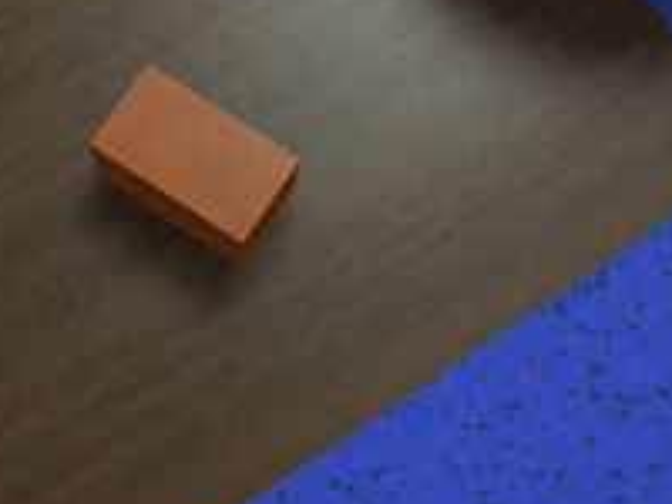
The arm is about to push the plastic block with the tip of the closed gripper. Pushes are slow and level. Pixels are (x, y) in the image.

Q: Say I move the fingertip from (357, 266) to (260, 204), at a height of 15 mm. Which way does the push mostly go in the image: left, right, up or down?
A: left

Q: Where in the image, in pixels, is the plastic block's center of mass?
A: (194, 166)

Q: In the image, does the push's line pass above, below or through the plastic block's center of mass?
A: Through it

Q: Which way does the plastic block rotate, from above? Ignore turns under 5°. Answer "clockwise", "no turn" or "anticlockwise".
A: no turn
